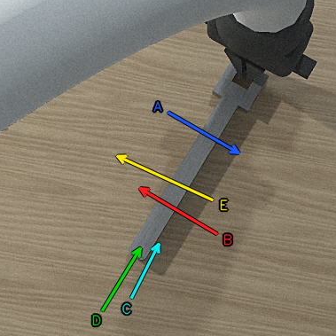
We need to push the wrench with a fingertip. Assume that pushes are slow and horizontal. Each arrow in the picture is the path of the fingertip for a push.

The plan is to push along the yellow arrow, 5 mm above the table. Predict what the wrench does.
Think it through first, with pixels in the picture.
The push goes from [212, 199] to [117, 156].
In the picture, it goes mostly left.
The center of mass is at [200, 150].
The push's line passes below the center of mass.
Pushing left, below the center of mass, turns it clockwise.
Answer: It slides, and turns clockwise by about 40° (seen from above).
